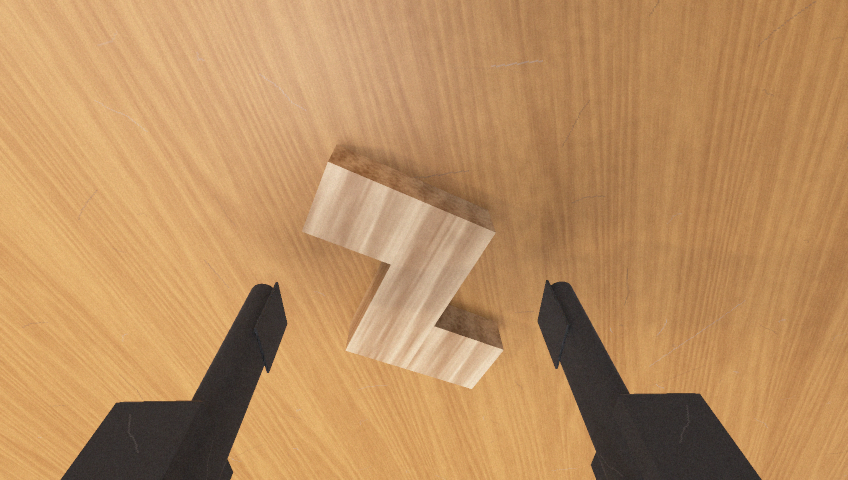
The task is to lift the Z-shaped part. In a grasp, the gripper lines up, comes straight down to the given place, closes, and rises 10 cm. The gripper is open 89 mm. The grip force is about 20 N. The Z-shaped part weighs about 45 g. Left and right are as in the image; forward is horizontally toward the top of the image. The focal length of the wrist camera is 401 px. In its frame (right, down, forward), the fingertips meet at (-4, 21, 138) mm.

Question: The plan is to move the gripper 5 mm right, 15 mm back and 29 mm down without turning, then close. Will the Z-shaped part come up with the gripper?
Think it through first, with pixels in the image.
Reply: Open fingertips: (320, 285) and (529, 283)
Their height above the table: 7 mm
Way in: clear.
The fingers overlap it by 11 mm from their tips.
Width at the pads: 37 mm
Once gripped, the pads press on it head-on.
Weight: about 45 g
Center of mass: (413, 283), 3 mm horizontally from the middle of where it's gripped
The pads can hold that.
Answer: Yes

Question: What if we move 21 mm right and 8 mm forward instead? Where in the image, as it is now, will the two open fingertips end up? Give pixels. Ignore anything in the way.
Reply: (343, 283) and (607, 281)

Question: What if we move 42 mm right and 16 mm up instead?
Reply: (405, 335) and (687, 332)
